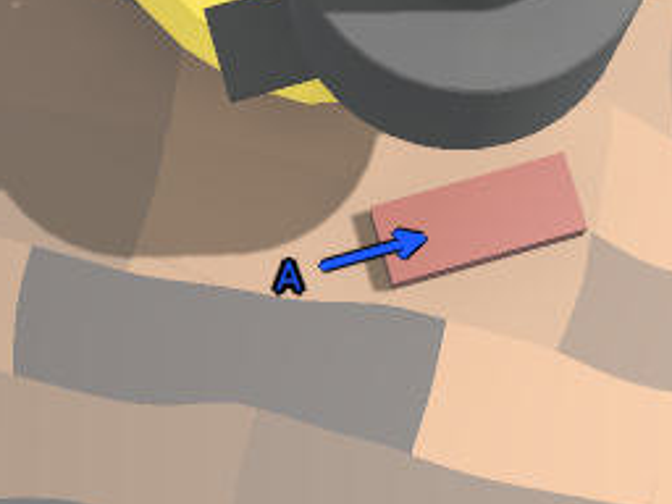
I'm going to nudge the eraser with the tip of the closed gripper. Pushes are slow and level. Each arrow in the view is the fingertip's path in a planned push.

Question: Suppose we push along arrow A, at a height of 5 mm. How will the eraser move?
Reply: It slides along with almost no turn.

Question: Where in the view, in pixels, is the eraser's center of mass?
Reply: [477, 221]

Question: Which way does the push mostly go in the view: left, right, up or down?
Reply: right

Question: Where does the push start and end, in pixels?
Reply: From [324, 265] to [420, 238]
